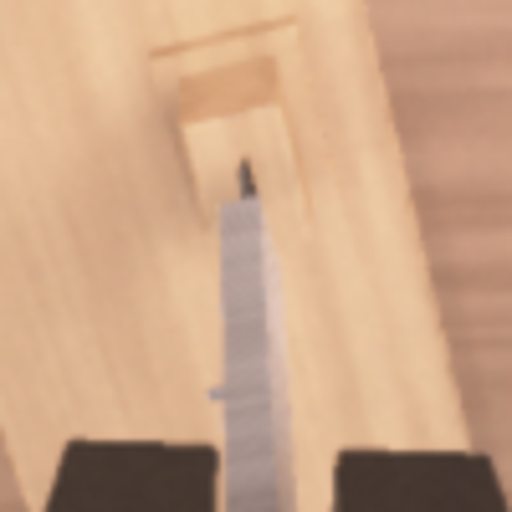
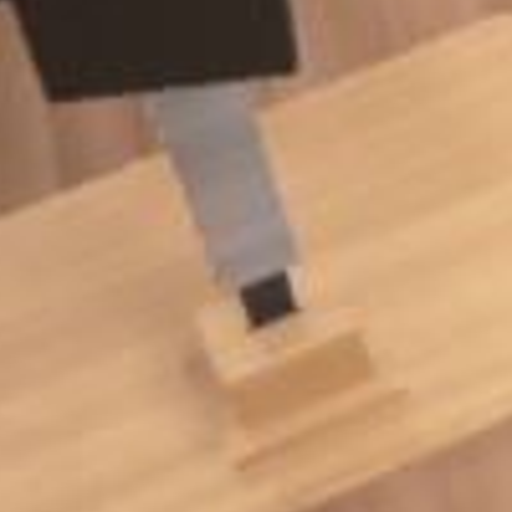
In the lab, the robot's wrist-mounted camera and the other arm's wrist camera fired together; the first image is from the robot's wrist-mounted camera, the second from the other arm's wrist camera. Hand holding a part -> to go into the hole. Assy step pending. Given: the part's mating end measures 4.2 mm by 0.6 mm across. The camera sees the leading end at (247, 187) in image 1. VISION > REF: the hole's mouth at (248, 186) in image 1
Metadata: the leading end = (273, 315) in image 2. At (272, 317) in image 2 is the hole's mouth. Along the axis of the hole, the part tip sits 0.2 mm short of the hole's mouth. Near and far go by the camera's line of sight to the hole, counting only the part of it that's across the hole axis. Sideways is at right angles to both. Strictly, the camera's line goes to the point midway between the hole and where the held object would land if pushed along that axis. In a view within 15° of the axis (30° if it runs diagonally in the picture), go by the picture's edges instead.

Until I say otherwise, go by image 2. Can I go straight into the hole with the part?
Yes. It's lined up and straight, so guide it straight in.
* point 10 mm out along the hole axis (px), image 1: (251, 253)
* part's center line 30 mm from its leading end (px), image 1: (258, 408)
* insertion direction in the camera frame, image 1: [0.04, -0.53, 0.85]
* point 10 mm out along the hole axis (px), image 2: (249, 252)
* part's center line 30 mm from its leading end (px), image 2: (198, 101)
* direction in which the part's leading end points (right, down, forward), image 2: [-0.02, 0.44, 0.90]
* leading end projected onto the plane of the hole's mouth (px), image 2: (273, 316)
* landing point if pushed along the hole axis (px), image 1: (247, 186)
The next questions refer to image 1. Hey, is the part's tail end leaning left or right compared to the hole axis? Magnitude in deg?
0°
